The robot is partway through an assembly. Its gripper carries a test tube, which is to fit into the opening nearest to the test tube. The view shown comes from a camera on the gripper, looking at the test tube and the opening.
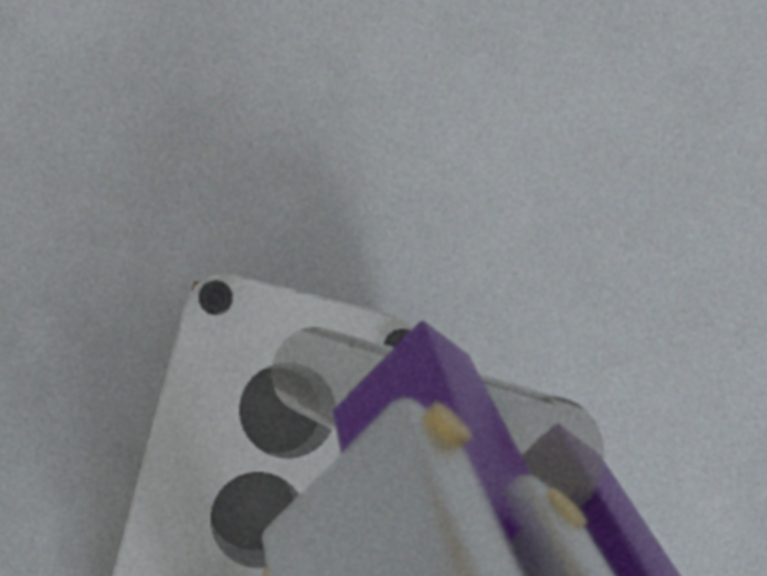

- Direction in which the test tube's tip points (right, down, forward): [-0.21, -0.13, 0.97]
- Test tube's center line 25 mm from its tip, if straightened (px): x=326, y=364
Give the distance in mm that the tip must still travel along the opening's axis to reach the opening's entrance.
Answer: Can't tell exactly from nearly end-on: roughly 10 to 35 mm. A side view would help.
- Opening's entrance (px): x=287, y=410
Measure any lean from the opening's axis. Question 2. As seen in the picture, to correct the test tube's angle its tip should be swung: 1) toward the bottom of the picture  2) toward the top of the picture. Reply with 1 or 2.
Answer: 1
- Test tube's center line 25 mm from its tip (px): x=373, y=393
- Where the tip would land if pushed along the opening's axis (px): x=300, y=373
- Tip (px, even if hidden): x=311, y=369
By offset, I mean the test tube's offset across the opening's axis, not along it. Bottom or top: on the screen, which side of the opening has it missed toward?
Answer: top
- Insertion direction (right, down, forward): [0.08, 0.05, 1.00]
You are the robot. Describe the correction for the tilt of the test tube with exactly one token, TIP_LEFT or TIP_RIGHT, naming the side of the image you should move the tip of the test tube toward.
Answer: TIP_RIGHT
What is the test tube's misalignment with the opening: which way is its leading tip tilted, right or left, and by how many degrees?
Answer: Left, 17 degrees
